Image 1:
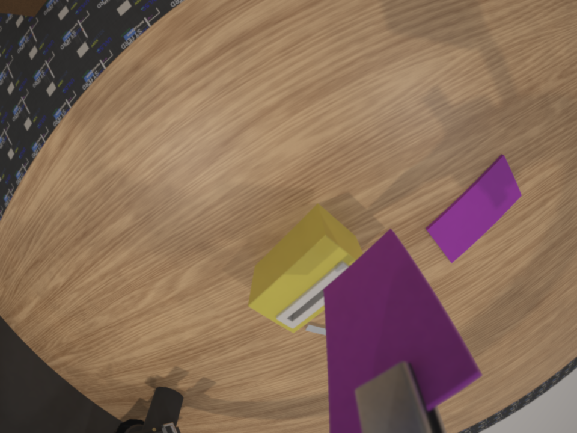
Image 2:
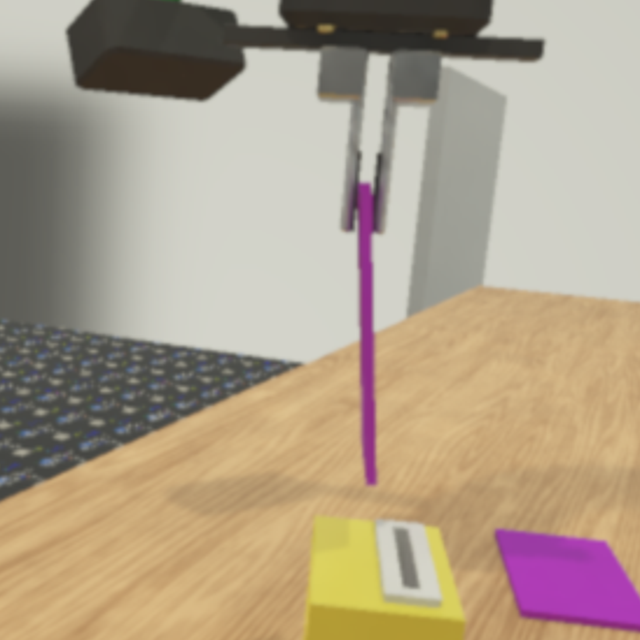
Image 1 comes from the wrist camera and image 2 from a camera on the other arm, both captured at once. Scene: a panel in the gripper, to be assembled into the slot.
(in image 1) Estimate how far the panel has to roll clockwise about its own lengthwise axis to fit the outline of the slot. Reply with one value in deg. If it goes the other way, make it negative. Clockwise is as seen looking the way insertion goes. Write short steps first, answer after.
Across its tip, its midline runs from [325, 290] to [392, 230]
Matched to the slot, that would run from [325, 290] to [392, 230]
So it's rolled about 0°
So: 0
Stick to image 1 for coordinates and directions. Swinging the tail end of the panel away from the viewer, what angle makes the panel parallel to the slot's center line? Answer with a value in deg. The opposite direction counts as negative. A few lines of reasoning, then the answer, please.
Tip at [358, 261]
50 mm back along its center line: [376, 322]
If it were straight, that would be at [382, 330]
The difference has a component of 8.8 px toward the viewer
At about 1.61 px/mm, that's 8.8 / 1.61 = 5.5 mm
Its tail end leans asin(5.5 / 50) = 6° that way, so its tip points away from the viewer
So: 6
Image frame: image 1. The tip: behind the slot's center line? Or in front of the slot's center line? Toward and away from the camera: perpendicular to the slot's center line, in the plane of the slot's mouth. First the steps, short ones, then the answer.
Image 1: tip at [358, 261], slot at [315, 299]
Image 2: tip at [368, 466], slot at [405, 555]
Let g be the gap along the axis, d the offset away from image 1's camera, and s the offset to the right in image 1
s ≈ 29.2 mm
In image 1 it looks -16.9 mm out along the axis: 0.67 g + 0.74 d - 0.09 s = -16.9
In image 2 it looks 28.2 mm out along the axis: 0.94 g - 0.16 d + 0.31 s = 28.2
Solving: g = 14.8 mm, d = -32.7 mm
So: in front
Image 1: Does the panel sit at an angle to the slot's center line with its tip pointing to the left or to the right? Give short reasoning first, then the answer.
Tip at [358, 261]
50 mm back along its center line: [376, 322]
If it were straight, that would be at [382, 330]
The difference has a component of 5.8 px to the left
At about 2.52 px/mm, that's 5.8 / 2.52 = 2.3 mm
Its tail end leans asin(2.3 / 50) = 3° that way, so its tip points to the right
So: right
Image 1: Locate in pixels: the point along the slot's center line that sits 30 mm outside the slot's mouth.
[319, 333]
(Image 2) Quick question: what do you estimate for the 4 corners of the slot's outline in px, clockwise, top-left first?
[392, 525], [408, 527], [421, 589], [403, 587]
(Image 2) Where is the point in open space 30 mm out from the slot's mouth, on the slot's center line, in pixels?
[416, 460]
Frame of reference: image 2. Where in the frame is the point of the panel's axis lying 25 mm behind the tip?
[367, 394]
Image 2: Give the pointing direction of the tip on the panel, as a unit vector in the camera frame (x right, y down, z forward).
[0.05, 0.98, 0.20]
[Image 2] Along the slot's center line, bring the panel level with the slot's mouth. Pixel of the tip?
[364, 507]
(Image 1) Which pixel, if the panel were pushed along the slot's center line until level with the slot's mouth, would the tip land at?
[352, 247]
